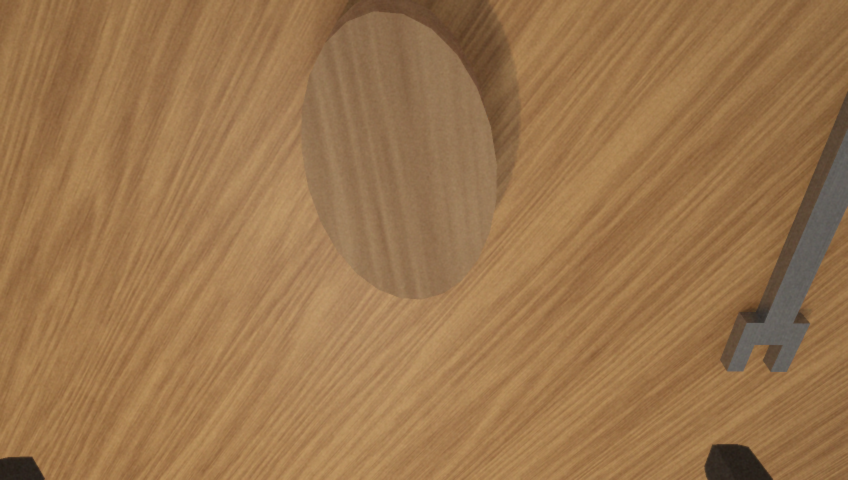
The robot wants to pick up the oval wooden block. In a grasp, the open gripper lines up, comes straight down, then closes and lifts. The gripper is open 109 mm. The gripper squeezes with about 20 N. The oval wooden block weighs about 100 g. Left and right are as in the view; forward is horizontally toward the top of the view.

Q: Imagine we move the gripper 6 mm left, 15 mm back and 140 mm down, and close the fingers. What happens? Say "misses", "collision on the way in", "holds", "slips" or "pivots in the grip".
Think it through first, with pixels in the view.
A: Open fingertips: (238, 173) and (527, 167)
Their height above the table: 18 mm
Way in: clear.
The fingers overlap it by 10 mm from their tips.
Width at the pads: 67 mm
Once gripped, the pads press on it head-on.
Weight: about 100 g
Center of mass: (402, 159), 3 mm horizontally from the middle of where it's gripped
The pads can hold that.
Answer: holds
